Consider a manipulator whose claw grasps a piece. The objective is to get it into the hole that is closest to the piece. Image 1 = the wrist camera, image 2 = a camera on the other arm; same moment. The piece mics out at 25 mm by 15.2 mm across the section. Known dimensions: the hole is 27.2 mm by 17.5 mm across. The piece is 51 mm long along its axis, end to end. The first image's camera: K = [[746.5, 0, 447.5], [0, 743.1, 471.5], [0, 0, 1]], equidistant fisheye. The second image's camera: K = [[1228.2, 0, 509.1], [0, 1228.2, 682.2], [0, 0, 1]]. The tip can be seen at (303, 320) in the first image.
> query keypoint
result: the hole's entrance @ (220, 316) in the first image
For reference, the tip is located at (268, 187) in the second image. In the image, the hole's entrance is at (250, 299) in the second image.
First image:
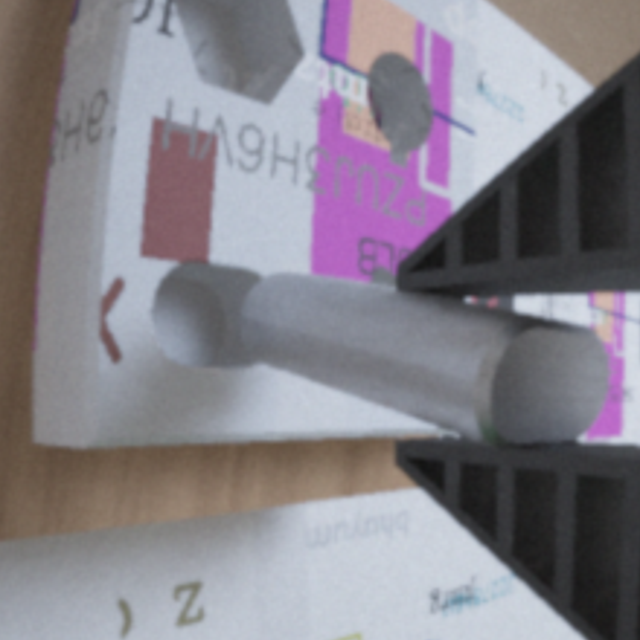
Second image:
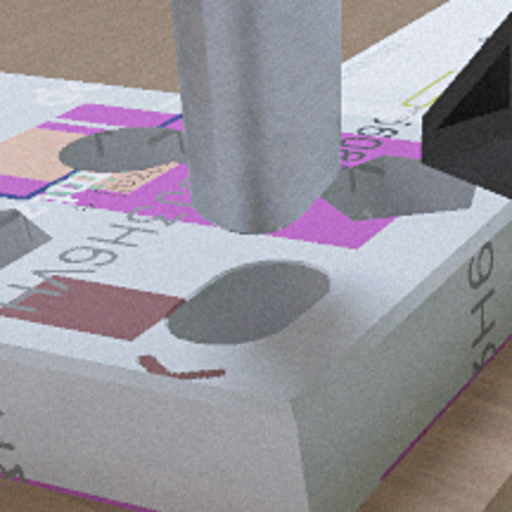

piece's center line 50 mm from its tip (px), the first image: (549, 385)
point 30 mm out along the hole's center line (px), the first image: (351, 301)
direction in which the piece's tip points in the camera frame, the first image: [-0.70, -0.29, 0.65]
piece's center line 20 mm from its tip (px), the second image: (261, 40)
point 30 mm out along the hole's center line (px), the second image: (212, 67)
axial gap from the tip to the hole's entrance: 13 mm
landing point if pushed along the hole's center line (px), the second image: (282, 281)
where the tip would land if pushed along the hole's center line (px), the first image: (250, 325)
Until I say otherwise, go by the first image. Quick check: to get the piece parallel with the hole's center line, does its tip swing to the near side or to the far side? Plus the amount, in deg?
near side, 11°
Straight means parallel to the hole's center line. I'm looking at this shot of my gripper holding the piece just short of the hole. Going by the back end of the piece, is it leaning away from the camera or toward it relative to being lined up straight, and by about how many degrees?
Toward the camera, 11°
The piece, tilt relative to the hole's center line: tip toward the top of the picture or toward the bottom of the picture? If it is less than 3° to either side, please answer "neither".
up
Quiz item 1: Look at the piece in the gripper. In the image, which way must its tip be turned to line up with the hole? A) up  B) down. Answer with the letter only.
B
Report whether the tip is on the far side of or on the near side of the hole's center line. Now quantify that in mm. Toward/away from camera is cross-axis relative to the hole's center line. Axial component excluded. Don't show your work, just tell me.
far side, 7 mm
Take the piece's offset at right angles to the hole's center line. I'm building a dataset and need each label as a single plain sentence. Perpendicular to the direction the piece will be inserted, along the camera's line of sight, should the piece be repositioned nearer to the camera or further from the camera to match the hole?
It should be repositioned nearer to the camera.
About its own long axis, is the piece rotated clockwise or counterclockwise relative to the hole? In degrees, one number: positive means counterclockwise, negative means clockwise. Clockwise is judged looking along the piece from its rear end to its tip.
2
